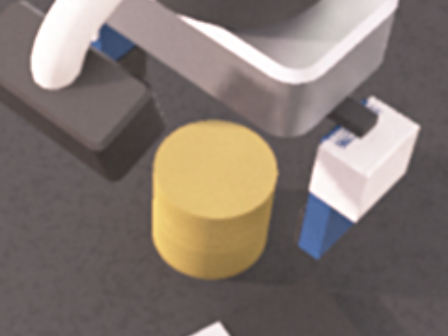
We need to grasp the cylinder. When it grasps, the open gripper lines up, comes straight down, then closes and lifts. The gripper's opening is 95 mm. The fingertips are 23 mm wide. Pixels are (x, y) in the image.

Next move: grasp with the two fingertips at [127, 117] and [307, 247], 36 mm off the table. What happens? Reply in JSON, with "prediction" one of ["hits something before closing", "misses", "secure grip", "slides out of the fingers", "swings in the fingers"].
{"prediction": "secure grip"}
